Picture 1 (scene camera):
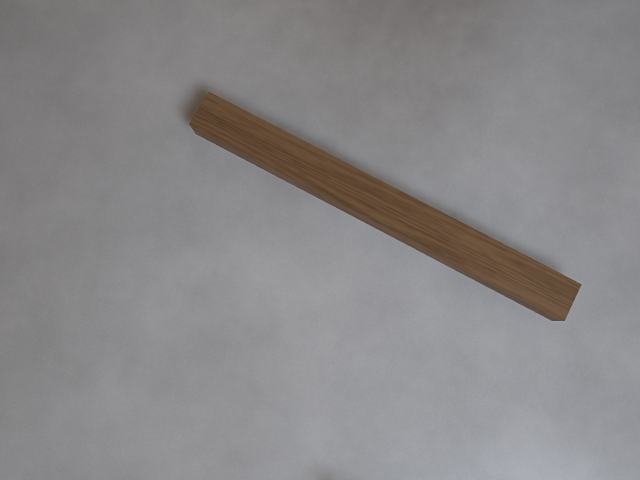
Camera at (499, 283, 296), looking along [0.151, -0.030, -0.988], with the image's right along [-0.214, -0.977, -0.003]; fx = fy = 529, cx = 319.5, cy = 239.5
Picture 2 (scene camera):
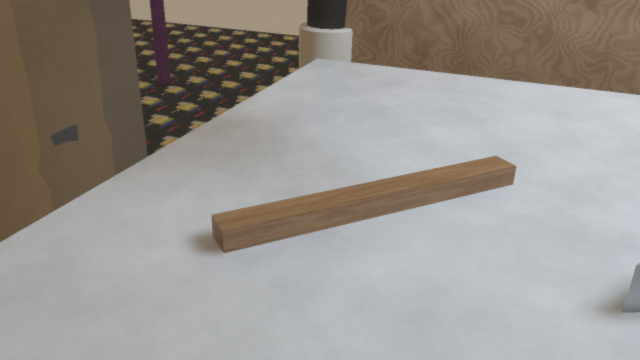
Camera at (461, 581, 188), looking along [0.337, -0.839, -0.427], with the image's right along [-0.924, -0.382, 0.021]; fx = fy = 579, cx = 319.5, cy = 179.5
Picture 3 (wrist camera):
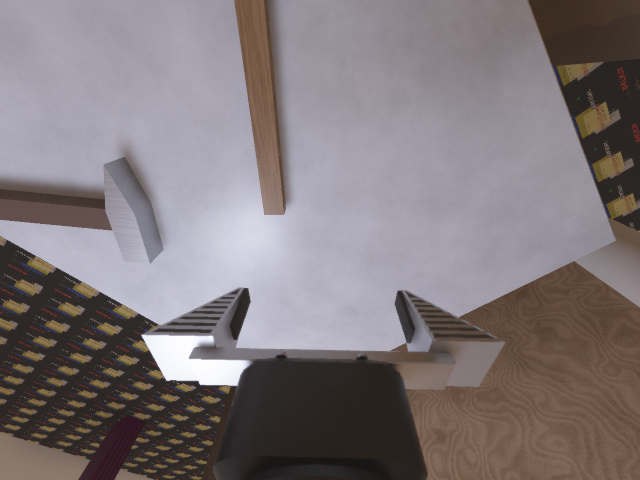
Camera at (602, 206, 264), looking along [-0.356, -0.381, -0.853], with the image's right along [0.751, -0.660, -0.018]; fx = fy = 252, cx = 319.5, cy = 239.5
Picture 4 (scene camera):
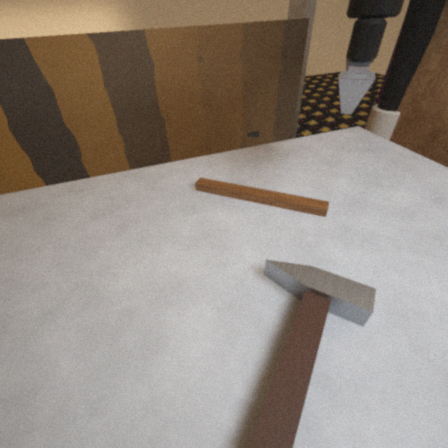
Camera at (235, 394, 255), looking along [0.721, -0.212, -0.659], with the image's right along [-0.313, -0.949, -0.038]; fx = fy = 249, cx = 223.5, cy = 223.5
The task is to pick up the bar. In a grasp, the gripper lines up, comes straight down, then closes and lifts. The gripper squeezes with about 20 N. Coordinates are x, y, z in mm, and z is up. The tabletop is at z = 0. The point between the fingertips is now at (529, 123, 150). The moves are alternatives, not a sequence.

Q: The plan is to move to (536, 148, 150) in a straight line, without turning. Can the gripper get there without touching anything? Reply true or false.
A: true

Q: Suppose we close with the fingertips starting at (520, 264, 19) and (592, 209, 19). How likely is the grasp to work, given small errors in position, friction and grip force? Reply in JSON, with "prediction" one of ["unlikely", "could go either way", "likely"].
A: {"prediction": "unlikely"}

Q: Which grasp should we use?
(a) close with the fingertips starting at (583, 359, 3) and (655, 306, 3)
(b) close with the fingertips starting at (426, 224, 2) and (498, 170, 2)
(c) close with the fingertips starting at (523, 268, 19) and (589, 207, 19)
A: (a)
